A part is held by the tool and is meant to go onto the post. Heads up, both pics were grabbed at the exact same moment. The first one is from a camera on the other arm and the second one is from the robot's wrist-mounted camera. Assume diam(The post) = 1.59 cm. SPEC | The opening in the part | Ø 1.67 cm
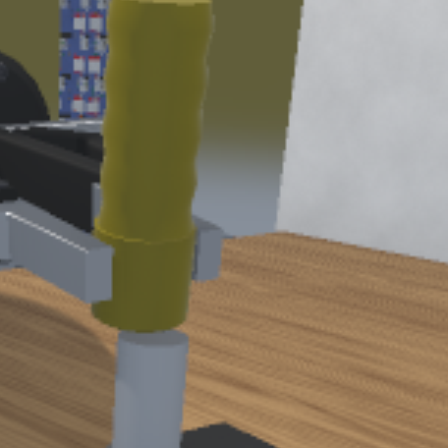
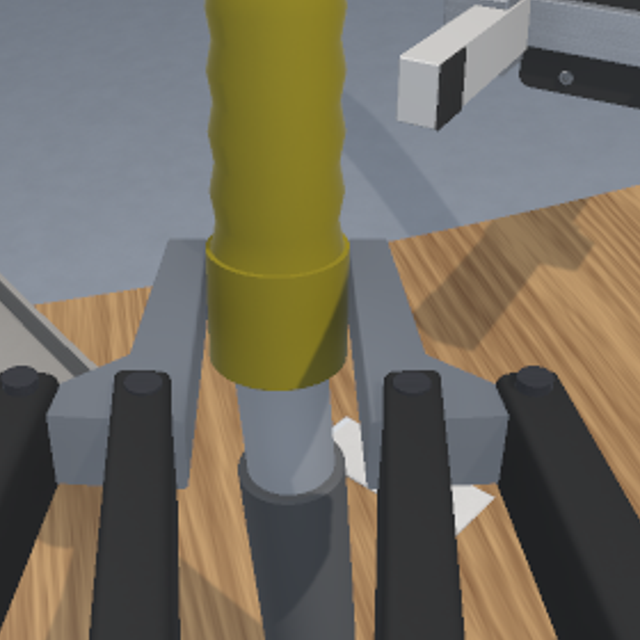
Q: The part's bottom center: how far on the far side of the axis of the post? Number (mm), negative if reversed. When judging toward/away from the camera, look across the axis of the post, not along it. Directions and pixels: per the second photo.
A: -6
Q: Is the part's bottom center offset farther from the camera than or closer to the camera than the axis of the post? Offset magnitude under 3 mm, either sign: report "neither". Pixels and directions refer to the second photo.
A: closer
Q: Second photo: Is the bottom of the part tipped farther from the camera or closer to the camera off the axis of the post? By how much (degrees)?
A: closer, 8°
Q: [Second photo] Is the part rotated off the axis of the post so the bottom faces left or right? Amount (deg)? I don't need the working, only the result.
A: left, 5°
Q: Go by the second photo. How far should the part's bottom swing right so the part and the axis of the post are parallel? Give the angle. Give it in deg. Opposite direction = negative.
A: +5
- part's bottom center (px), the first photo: (139,312)
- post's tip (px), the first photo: (153,336)
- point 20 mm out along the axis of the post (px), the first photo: (159,243)
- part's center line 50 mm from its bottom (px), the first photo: (156,65)
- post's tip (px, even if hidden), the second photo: (278,349)
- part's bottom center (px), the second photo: (278,354)
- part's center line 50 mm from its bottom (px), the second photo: (276,50)
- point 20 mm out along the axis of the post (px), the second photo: (268,251)
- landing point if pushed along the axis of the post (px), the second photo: (280,372)
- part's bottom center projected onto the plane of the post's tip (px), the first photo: (138,329)
